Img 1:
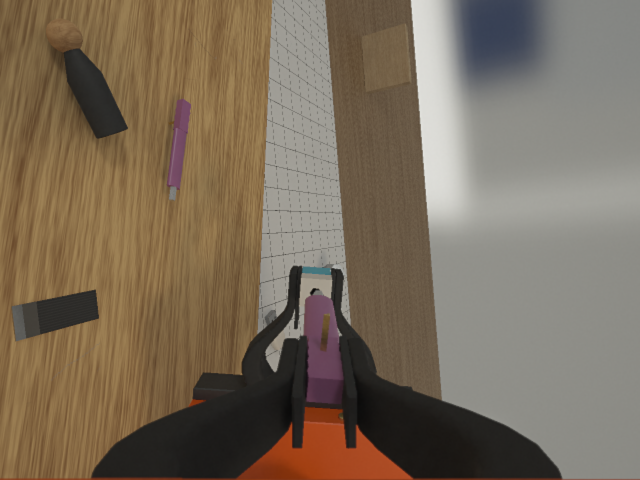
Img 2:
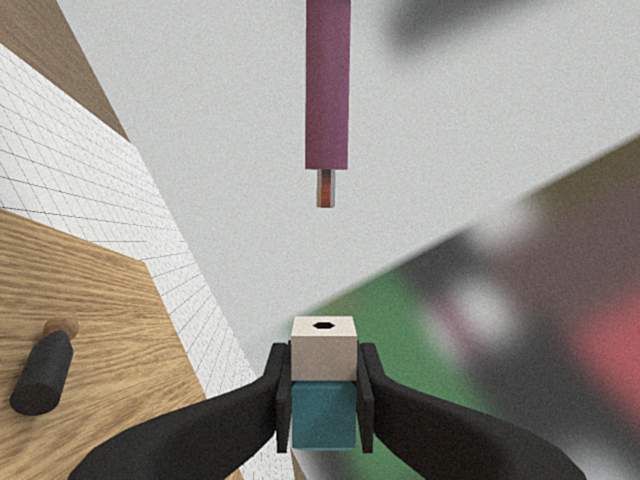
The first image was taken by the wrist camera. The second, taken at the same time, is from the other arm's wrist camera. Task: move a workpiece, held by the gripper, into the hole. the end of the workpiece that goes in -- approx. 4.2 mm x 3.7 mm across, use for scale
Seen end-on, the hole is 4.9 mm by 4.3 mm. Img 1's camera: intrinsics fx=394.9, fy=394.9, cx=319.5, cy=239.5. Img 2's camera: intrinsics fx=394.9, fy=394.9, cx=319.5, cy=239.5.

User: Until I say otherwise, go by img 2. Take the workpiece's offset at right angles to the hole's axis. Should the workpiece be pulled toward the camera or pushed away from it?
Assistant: pulled
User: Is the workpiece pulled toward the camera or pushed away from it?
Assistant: pushed
